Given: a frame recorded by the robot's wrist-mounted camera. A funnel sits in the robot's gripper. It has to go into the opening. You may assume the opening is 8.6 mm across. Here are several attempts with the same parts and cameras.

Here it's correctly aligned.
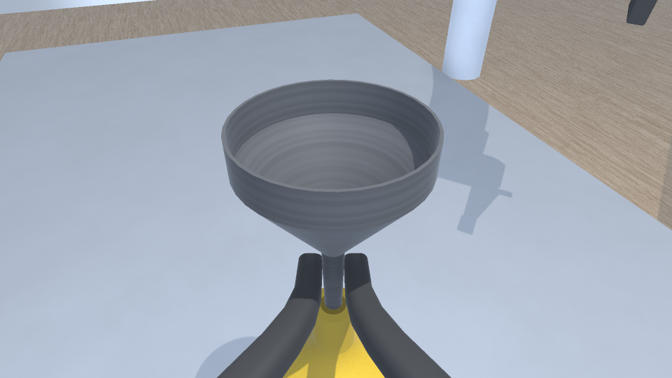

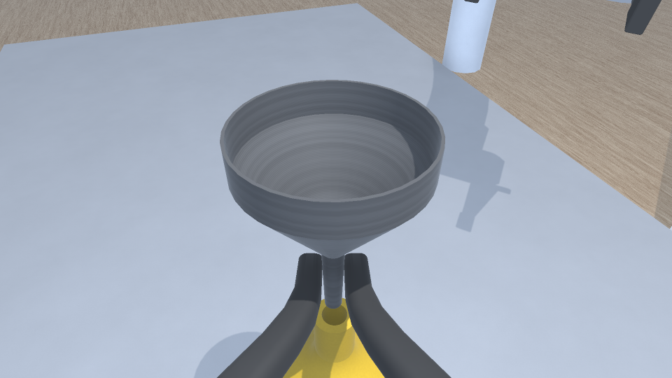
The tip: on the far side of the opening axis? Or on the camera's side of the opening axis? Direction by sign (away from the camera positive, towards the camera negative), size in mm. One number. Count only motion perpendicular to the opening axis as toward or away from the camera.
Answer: -0.4
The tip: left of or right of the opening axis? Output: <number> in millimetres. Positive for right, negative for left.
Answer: -0.4
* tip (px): (333, 301)
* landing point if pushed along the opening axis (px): (333, 315)
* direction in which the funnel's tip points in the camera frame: [0.00, 0.77, 0.64]

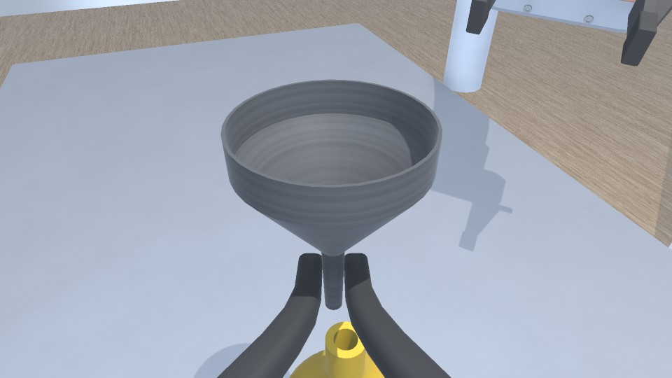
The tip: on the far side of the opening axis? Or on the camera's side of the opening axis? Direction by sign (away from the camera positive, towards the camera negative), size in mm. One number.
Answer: 0.8
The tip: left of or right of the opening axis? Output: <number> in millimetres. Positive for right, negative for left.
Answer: -4.2
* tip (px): (333, 302)
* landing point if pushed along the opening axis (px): (333, 337)
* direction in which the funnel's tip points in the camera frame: [0.00, 0.80, 0.60]

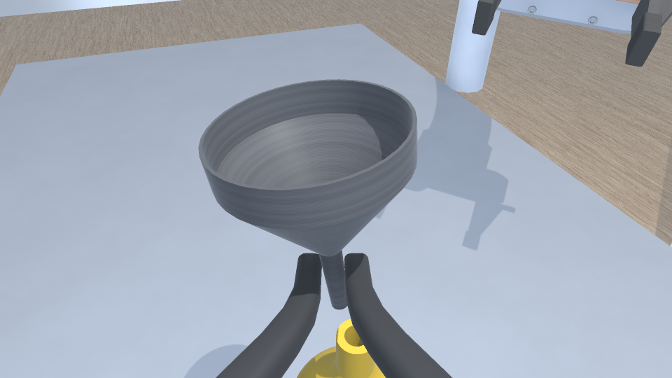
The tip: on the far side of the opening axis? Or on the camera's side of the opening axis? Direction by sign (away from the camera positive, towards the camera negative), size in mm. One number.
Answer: -1.7
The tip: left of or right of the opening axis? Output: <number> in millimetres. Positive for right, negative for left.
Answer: -5.9
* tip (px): (339, 302)
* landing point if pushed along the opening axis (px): (339, 339)
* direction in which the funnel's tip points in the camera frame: [0.12, 0.79, 0.59]

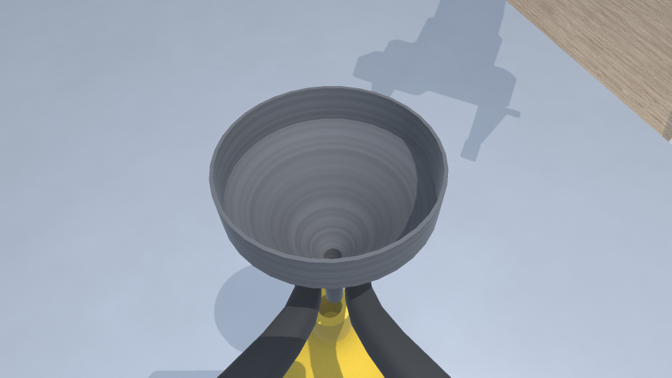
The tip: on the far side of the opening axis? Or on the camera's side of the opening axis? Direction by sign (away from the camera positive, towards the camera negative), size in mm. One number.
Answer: -0.2
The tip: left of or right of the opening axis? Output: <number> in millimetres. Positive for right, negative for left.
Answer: 1.9
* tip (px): (334, 295)
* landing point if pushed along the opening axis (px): (335, 305)
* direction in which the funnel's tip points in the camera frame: [0.02, 0.64, 0.77]

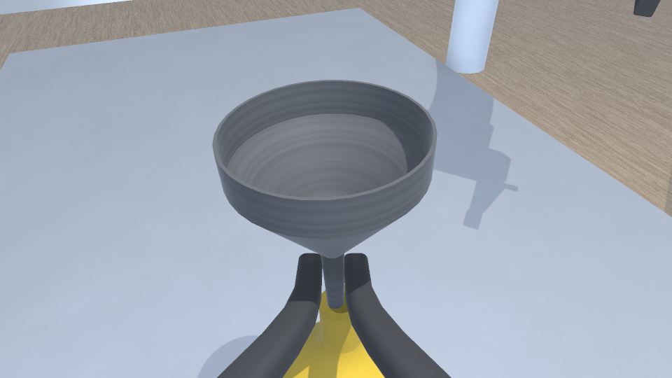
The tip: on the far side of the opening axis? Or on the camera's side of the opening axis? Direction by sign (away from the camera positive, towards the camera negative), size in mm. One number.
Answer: 0.0
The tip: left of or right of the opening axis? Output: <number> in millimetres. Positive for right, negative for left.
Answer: -1.7
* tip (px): (335, 301)
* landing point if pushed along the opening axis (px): (335, 302)
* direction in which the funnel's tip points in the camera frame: [0.04, 0.77, 0.63]

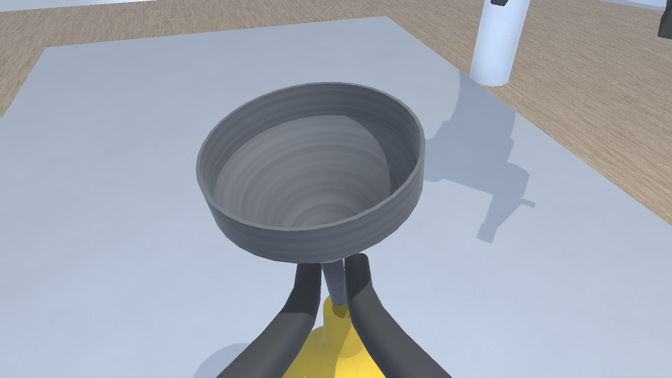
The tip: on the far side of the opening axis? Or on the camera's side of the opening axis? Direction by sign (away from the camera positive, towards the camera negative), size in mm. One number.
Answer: 0.7
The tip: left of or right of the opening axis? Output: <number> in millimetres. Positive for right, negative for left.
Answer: -1.9
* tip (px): (339, 298)
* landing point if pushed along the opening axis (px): (339, 305)
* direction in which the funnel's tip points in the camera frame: [0.11, 0.71, 0.70]

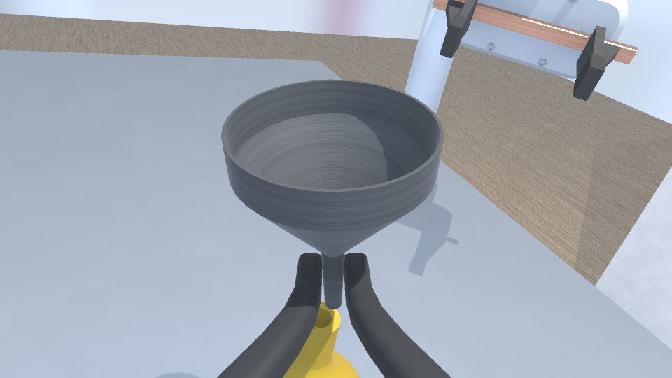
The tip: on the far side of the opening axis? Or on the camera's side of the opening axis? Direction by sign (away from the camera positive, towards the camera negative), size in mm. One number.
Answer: -1.6
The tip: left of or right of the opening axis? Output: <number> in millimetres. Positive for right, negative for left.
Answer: 3.4
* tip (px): (333, 302)
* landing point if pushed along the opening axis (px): (328, 323)
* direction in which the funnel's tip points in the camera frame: [0.00, 0.79, 0.61]
